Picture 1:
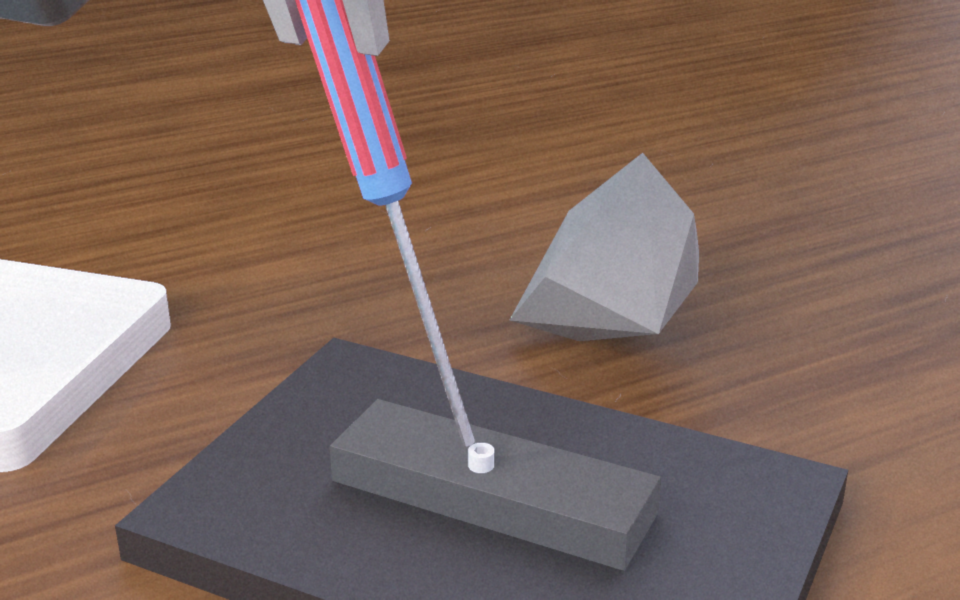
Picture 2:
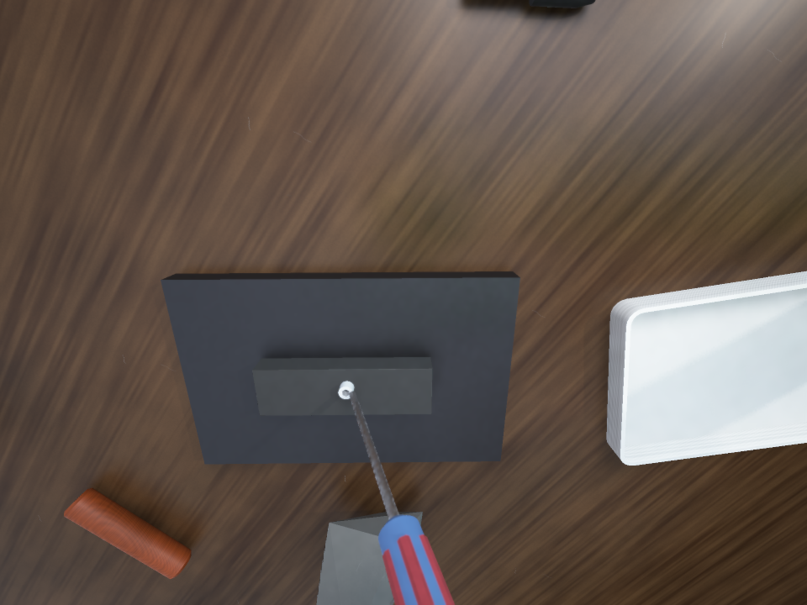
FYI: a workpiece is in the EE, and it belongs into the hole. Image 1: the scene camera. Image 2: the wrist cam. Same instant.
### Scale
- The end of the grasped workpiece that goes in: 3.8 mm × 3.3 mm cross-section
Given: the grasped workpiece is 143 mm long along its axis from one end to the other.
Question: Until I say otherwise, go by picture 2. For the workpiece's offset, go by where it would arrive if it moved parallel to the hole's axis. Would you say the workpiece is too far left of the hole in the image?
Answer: No

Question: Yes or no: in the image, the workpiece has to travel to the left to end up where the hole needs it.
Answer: Yes

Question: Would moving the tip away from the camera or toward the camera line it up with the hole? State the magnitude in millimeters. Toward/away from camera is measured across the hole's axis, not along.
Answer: Away, 2 mm

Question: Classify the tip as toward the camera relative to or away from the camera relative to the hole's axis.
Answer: Toward

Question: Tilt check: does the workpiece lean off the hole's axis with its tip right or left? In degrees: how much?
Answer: Left, 18°

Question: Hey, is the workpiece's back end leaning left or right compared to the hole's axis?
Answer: Right

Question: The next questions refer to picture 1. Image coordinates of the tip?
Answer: (469, 443)

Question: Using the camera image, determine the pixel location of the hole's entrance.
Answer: (481, 450)

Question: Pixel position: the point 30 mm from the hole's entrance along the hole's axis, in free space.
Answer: (480, 364)

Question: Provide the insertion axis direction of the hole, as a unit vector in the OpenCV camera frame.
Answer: [0.00, 0.88, 0.48]

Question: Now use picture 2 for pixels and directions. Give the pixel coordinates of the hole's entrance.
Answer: (345, 393)

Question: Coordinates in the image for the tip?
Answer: (352, 393)

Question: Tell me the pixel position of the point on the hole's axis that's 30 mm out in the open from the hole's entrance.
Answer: (336, 430)

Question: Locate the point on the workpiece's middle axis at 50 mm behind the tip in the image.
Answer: (375, 462)

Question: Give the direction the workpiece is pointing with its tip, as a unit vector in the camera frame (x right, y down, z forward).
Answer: [-0.32, -0.32, 0.89]

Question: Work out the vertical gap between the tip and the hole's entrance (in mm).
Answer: 2 mm

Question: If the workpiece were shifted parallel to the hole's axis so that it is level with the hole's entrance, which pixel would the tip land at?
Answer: (352, 391)

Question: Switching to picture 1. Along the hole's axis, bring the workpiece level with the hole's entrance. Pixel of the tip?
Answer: (469, 448)

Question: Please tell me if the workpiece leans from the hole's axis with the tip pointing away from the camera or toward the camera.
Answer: Toward

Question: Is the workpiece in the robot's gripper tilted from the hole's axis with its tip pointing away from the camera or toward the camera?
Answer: Toward
